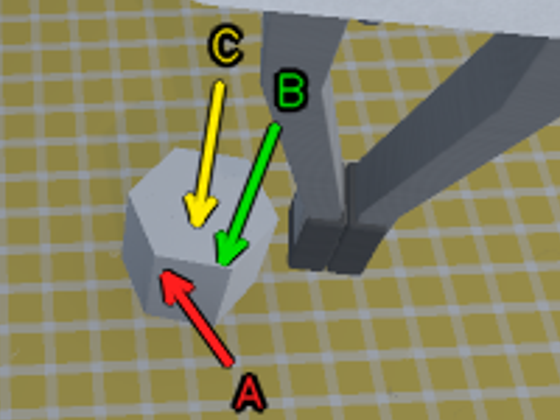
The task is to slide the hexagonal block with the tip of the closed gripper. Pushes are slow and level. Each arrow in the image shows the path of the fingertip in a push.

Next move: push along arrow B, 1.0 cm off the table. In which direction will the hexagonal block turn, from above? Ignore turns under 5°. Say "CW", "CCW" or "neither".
CW
